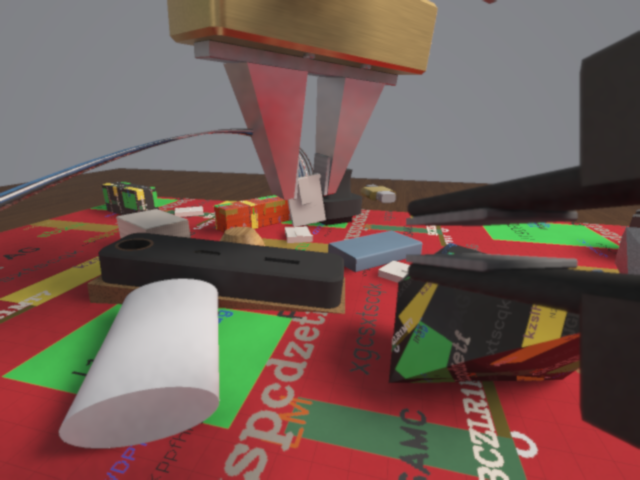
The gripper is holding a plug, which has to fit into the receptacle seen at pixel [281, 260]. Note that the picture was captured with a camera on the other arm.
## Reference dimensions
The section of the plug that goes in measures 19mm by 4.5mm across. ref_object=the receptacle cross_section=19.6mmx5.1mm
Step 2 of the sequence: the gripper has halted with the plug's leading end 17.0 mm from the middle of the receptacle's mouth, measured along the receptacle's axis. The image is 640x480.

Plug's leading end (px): (309, 222)
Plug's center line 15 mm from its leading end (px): (304, 197)
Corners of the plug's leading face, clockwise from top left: (292, 225), (323, 218), (325, 220), (294, 227)
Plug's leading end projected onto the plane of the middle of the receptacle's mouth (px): (306, 249)

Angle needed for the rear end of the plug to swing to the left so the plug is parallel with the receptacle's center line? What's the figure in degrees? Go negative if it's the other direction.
-14

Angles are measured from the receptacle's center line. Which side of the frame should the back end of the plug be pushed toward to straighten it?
Right

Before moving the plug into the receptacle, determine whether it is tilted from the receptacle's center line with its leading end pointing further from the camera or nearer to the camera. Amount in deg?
0°

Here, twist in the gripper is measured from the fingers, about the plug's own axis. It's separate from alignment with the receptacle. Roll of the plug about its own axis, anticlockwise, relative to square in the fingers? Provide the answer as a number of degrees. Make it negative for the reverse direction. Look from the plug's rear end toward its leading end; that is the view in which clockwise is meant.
-23

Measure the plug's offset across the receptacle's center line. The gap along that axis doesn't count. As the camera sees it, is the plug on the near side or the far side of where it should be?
the far side

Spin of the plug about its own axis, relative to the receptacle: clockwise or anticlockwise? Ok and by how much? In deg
21° anticlockwise
